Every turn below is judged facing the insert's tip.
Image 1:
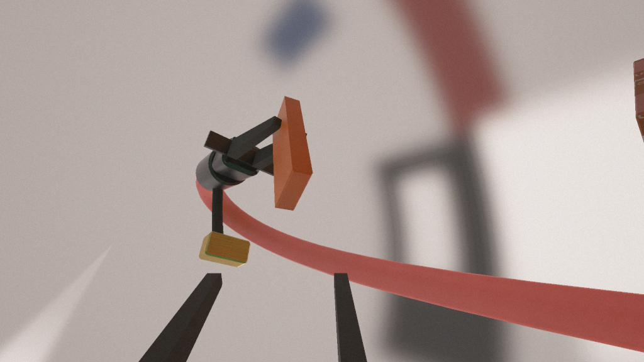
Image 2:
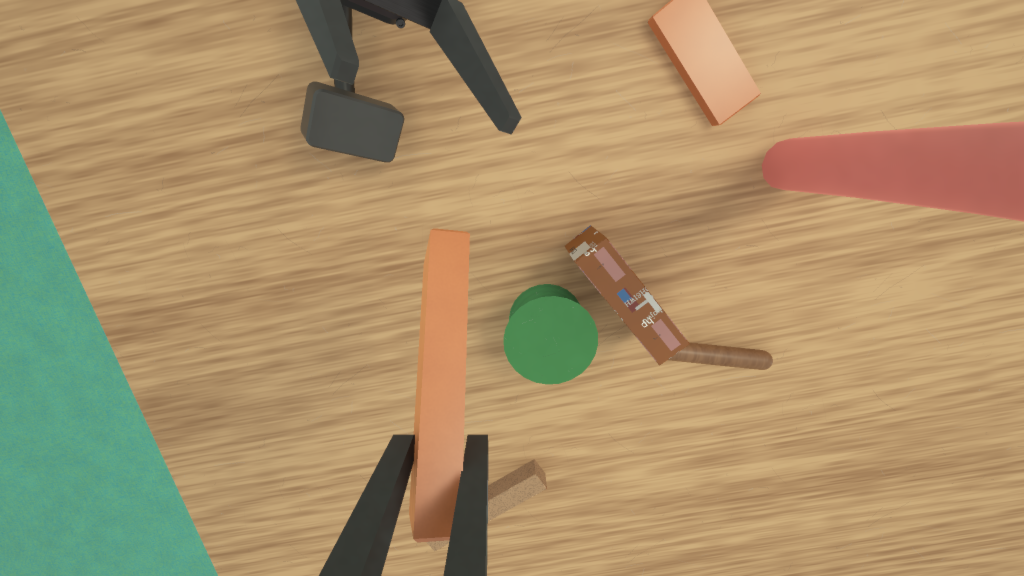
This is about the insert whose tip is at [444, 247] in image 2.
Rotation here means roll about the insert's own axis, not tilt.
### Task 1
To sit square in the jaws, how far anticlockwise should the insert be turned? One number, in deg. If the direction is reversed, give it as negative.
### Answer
-14
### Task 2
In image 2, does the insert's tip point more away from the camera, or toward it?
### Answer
away
